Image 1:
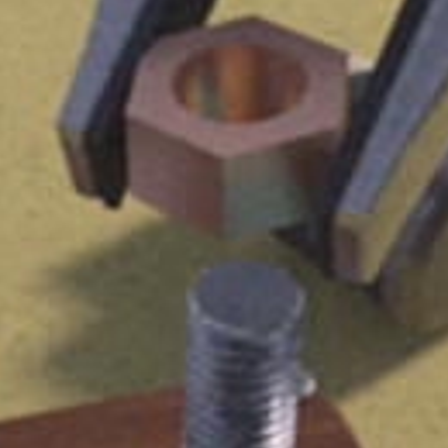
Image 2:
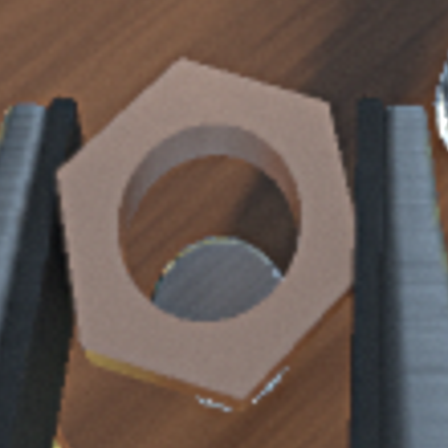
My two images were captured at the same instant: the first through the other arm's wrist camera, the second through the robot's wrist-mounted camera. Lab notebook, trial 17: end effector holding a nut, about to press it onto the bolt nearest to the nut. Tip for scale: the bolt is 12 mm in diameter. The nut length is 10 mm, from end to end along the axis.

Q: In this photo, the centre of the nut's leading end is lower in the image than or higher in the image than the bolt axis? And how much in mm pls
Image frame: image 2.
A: Higher, 3 mm
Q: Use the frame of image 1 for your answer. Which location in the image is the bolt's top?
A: (246, 294)
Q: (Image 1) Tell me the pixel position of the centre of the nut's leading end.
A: (239, 169)
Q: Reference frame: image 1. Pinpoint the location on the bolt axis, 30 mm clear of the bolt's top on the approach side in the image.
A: (260, 47)
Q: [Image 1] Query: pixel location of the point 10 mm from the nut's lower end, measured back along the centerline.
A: (239, 84)
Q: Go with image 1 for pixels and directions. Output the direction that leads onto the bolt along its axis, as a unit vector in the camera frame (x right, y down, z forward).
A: [0.04, 0.74, 0.67]
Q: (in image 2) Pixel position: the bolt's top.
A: (217, 314)
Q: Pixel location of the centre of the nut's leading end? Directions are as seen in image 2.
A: (212, 244)
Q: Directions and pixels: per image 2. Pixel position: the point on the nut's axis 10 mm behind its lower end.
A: (210, 220)
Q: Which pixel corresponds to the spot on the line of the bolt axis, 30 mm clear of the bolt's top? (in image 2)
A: (198, 279)
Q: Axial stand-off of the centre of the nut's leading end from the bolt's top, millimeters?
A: 18 mm
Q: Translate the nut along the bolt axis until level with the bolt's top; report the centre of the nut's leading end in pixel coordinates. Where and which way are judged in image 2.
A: (222, 270)
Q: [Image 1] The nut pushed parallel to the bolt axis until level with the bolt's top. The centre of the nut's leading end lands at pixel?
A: (232, 313)
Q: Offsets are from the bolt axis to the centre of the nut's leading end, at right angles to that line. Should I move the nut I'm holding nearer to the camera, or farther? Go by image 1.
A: I should move it farther.
